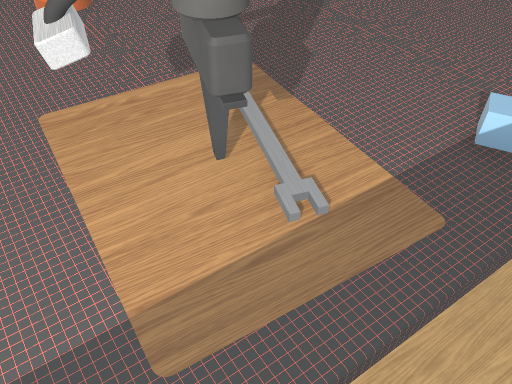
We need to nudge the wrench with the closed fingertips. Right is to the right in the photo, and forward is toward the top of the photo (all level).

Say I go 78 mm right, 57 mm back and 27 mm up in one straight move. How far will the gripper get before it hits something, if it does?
All the way
